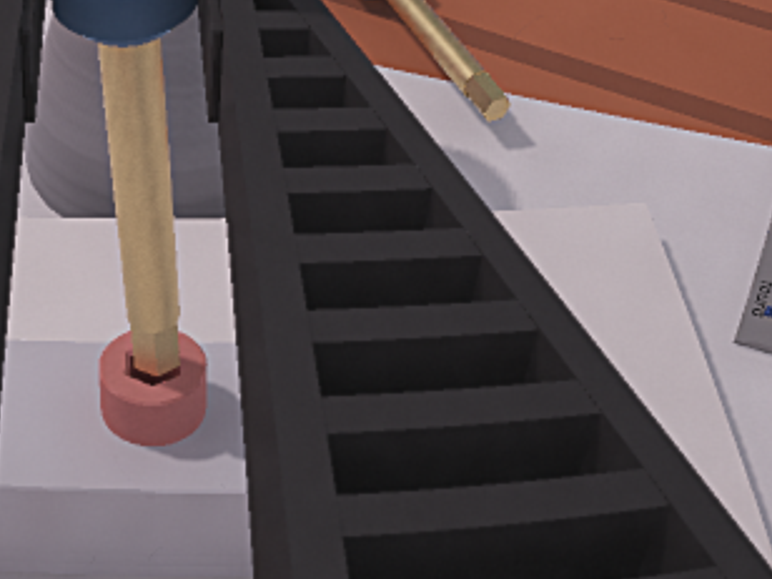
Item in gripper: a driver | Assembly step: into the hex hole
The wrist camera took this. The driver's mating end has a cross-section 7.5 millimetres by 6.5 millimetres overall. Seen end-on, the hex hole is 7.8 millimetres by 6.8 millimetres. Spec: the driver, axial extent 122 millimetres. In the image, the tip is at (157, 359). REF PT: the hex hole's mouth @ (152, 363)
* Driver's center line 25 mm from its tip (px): (146, 238)
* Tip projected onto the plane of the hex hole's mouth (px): (157, 366)
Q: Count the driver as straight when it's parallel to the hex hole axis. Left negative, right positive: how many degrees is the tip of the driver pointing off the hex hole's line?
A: 3°
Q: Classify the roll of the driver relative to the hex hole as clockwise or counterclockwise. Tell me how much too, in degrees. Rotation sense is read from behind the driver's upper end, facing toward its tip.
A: 3° counterclockwise
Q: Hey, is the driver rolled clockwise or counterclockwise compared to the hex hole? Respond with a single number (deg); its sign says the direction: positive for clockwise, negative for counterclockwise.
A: -3
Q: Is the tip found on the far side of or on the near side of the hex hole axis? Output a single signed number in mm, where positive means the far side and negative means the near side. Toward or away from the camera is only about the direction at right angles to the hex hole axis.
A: -1
